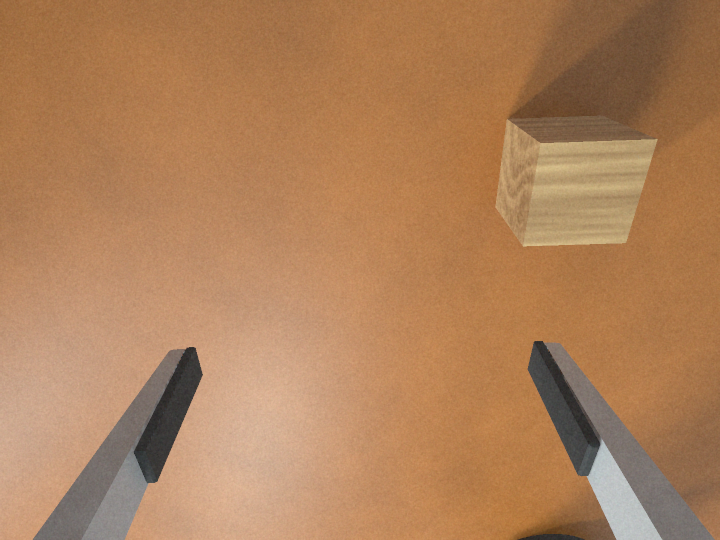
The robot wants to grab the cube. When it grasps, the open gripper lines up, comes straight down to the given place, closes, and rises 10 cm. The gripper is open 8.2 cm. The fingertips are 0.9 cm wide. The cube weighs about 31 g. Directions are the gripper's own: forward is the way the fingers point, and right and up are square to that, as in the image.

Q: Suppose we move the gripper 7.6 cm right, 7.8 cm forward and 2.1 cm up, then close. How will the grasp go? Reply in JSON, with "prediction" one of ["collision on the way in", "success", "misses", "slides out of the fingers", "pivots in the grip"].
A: {"prediction": "success"}
